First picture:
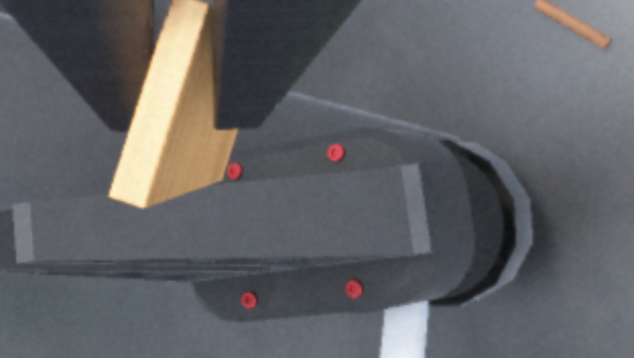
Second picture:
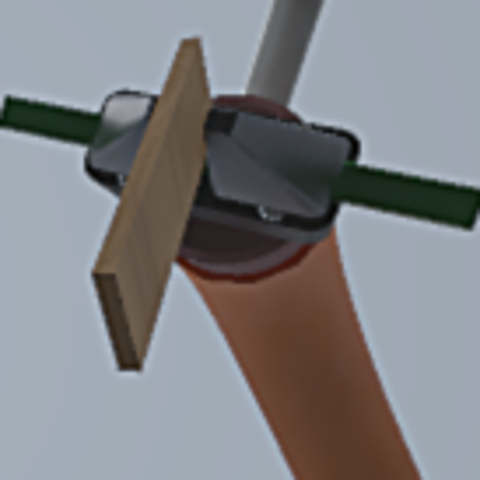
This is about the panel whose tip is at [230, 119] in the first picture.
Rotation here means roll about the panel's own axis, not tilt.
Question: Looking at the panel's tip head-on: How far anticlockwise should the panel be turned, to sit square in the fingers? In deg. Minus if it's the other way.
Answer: -18.9
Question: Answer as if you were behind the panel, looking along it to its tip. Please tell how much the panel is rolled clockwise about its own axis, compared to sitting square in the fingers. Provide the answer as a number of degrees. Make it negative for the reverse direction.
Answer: +18.9
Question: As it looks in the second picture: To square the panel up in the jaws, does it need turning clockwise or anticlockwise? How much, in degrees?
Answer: 18.9° clockwise
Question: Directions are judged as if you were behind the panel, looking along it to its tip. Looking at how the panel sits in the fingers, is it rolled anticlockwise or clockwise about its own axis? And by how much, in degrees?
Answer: 18.9° clockwise
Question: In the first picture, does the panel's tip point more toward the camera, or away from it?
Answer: Away
